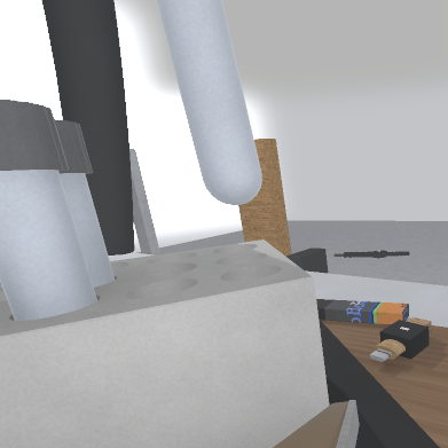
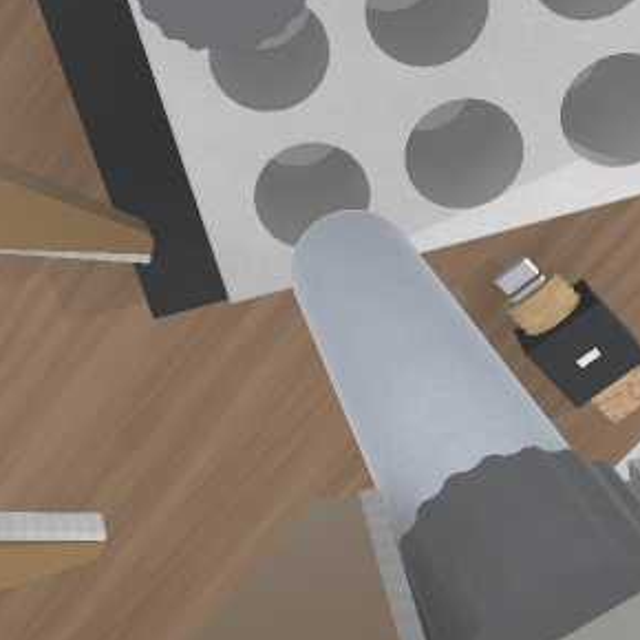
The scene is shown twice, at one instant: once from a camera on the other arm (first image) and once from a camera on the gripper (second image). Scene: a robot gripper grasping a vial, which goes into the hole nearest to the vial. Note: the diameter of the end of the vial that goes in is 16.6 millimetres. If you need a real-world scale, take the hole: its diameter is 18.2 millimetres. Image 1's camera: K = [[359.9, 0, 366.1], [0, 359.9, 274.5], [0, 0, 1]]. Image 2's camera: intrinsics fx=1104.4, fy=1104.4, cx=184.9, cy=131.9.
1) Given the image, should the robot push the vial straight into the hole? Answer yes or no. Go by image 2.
No. Tilt the vial's rear end 6.6° to the left and 3.7° further from the camera, pivoting on its leading end. Move the vial 2.5 mm to the left. Then push it straight in.
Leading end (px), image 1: (239,204)
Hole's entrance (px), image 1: (251,272)
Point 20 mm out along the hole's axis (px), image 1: (240,207)
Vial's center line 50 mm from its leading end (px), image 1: (195,21)
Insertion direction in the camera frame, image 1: [0.08, 0.96, 0.27]
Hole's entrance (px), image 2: (312,196)
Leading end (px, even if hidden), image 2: (341,250)
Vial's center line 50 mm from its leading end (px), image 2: (446,431)
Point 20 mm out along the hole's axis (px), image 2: (322,251)
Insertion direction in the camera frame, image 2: [0.03, -0.33, 0.94]
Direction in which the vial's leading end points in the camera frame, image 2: [-0.07, -0.24, 0.97]
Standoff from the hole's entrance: 20.7 mm
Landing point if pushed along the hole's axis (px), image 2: (327,194)
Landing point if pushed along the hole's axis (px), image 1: (251,270)
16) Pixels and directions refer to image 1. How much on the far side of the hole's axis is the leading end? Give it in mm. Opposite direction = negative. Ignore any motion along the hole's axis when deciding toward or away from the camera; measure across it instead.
2.5
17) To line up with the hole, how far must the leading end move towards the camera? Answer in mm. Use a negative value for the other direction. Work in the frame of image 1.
2.5
